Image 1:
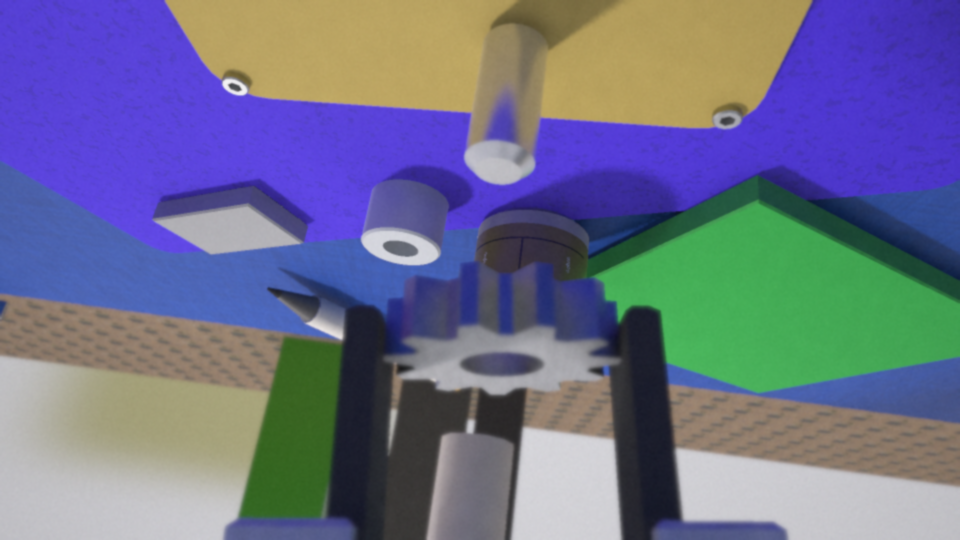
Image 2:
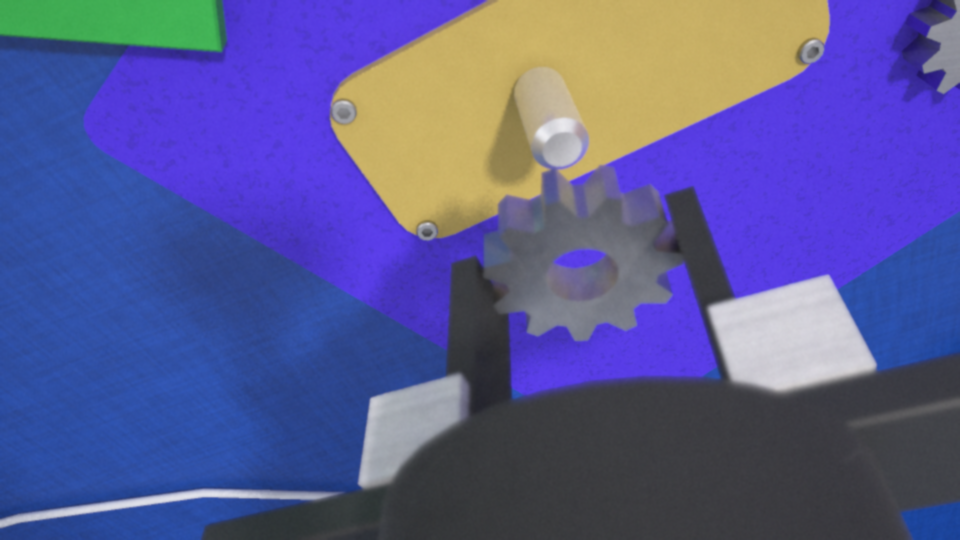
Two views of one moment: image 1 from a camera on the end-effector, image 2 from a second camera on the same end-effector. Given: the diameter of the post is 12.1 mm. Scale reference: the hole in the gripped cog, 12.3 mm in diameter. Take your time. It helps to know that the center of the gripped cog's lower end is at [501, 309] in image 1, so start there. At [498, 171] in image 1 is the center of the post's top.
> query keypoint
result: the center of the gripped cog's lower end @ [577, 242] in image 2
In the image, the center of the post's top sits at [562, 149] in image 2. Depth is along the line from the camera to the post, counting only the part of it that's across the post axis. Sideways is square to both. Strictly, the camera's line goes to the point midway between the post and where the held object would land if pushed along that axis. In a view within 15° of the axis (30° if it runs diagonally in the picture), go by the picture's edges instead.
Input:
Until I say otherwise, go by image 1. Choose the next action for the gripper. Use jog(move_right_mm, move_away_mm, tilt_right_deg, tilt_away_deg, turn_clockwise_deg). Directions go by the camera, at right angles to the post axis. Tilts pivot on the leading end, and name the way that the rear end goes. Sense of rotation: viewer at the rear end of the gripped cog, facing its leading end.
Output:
jog(-3.4, 3.2, -7, 1, 0)
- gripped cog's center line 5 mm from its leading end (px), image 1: [501, 340]
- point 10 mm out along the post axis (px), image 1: [490, 223]
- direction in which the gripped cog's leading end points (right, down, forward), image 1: [0.01, -0.91, 0.41]
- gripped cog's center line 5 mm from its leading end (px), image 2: [580, 261]
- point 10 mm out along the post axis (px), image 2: [572, 175]
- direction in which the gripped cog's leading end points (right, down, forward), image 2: [0.00, -0.70, 0.72]
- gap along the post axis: 26 mm
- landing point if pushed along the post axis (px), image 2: [550, 167]
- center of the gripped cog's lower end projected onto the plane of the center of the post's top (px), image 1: [519, 163]
